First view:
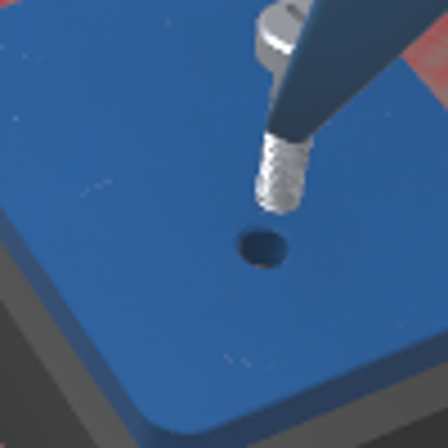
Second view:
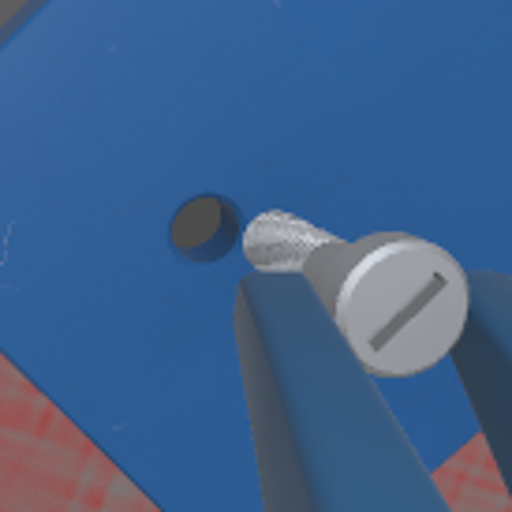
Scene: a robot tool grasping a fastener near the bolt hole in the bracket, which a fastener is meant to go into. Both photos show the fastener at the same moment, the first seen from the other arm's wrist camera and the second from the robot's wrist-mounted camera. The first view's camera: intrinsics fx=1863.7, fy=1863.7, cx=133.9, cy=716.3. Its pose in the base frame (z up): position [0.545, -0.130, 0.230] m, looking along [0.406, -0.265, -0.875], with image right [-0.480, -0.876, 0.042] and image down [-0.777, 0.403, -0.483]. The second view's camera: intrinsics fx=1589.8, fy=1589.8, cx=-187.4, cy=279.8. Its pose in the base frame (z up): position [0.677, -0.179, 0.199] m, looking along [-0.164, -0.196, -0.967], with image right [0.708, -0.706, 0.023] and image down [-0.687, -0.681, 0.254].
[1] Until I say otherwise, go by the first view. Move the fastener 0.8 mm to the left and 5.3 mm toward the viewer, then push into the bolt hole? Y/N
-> No. Tilt the fastener's back end 7° toward the viewer, pivoting on its tip. Then make that move, and guide it straight in.

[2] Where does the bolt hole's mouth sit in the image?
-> (264, 245)

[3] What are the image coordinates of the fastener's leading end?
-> (278, 199)

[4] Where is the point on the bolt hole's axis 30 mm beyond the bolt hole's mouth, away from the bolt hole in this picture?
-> (291, 62)

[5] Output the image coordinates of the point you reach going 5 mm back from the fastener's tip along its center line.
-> (283, 167)

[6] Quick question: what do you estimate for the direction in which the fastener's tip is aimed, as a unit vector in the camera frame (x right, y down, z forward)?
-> [-0.07, 0.58, 0.81]

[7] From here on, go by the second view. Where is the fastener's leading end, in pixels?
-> (271, 240)

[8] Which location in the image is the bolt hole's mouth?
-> (207, 232)

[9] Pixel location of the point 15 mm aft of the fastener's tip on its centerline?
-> (344, 278)

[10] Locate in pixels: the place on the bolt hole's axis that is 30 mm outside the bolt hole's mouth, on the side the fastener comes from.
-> (307, 318)

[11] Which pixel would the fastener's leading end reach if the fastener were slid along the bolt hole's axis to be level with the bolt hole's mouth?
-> (261, 232)

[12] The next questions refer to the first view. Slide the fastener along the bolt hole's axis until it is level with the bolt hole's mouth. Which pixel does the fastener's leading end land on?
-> (275, 217)
